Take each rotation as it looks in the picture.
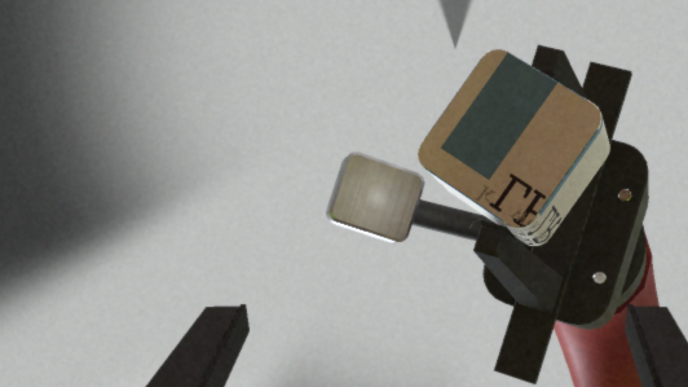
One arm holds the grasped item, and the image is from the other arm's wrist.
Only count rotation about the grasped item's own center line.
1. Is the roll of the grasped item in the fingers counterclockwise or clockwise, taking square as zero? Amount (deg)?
Clockwise, 18°
